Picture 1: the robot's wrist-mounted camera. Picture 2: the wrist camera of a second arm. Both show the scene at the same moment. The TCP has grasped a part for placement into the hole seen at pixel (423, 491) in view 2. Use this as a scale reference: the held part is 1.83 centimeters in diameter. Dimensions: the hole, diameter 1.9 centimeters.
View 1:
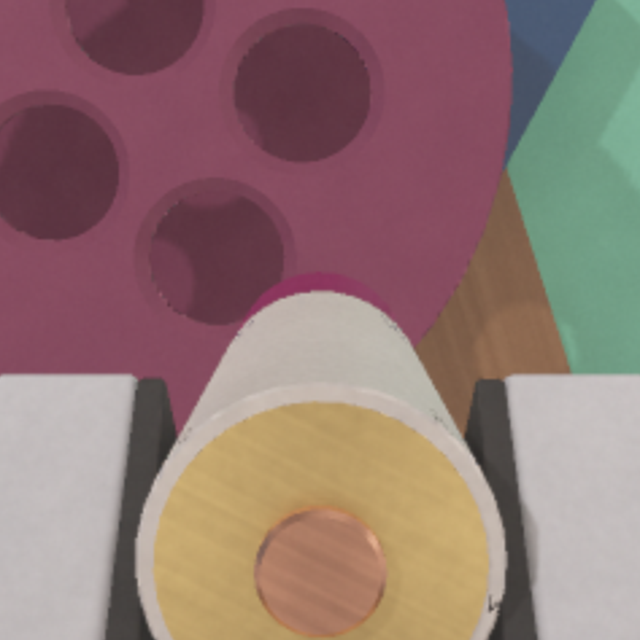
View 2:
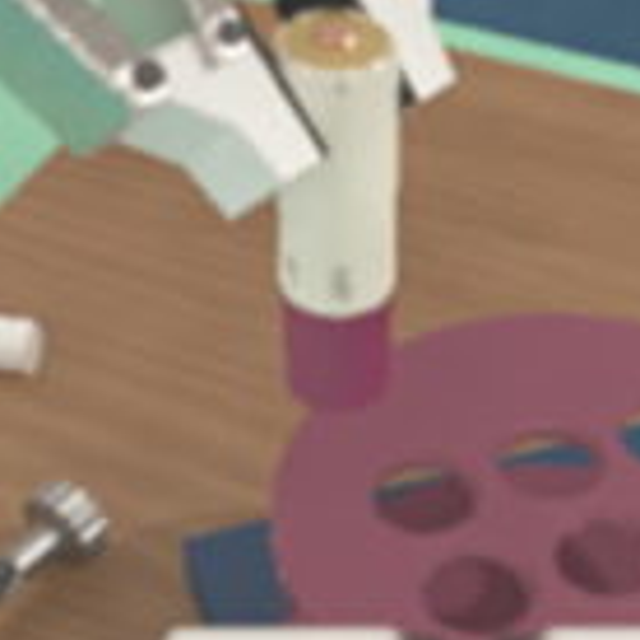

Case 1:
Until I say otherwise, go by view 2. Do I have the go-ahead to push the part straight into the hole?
Not yet. Move the part 15.7 mm to the right and 5.6 mm away from the viewer. Then slide it straight in.
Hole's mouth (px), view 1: [215, 259]
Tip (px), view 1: [320, 355]
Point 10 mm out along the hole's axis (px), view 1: [207, 265]
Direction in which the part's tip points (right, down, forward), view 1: [0.02, -0.10, 1.00]
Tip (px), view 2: [338, 378]
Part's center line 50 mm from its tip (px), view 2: [336, 128]
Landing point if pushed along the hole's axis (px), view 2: [338, 510]
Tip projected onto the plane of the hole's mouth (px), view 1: [320, 318]
